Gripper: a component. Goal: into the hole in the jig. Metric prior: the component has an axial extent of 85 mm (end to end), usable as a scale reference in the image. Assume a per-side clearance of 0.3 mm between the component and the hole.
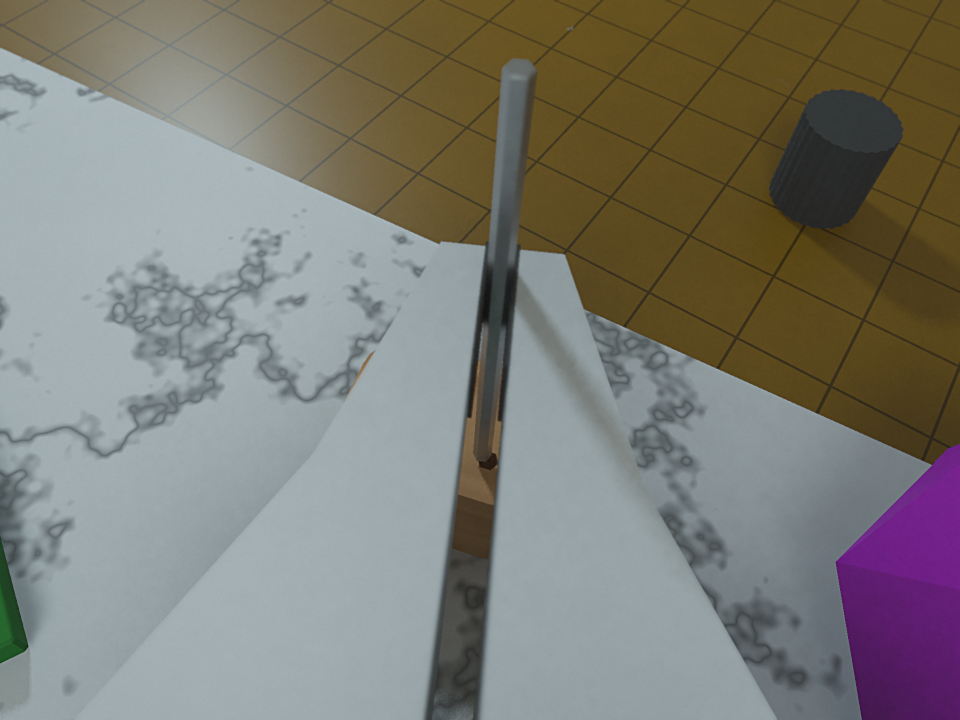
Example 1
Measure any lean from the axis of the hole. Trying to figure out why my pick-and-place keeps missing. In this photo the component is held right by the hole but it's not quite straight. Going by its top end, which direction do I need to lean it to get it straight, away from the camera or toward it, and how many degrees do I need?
Away from the camera, 1.6°
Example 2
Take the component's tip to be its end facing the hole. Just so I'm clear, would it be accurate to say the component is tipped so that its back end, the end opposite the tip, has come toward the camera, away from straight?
Yes
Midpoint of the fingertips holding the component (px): (499, 274)
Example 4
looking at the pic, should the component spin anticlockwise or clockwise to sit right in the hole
clockwise
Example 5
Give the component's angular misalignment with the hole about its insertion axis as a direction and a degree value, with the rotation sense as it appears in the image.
anticlockwise 12.3 deg
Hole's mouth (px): (487, 460)
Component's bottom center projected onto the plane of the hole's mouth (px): (481, 458)
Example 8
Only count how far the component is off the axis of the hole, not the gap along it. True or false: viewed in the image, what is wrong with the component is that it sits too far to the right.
False
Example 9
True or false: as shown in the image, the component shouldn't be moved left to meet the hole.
True
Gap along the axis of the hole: 1 mm
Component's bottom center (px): (482, 454)
